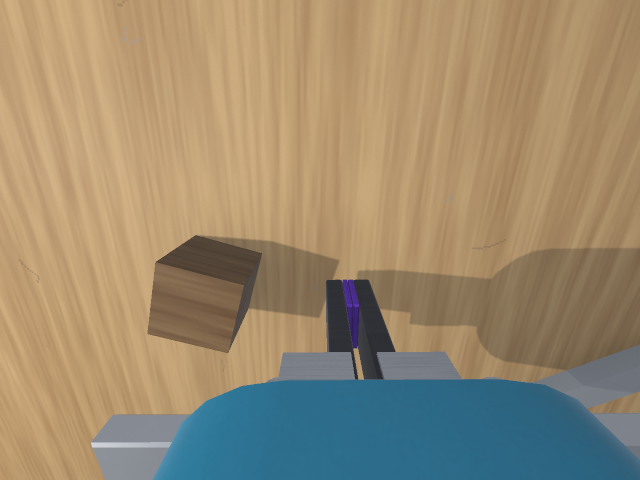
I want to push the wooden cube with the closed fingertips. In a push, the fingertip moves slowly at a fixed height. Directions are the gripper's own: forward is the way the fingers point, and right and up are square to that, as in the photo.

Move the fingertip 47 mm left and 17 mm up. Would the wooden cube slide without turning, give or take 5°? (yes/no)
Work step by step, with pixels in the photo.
The push goes from (347, 298) to (221, 259).
In the photo, it goes mostly left.
The center of mass is at (210, 289). Projected to the push's height, it's at (213, 286).
The push's line passes above the center of mass.
Pushing left, above the center of mass, turns it counterclockwise.
Answer: no
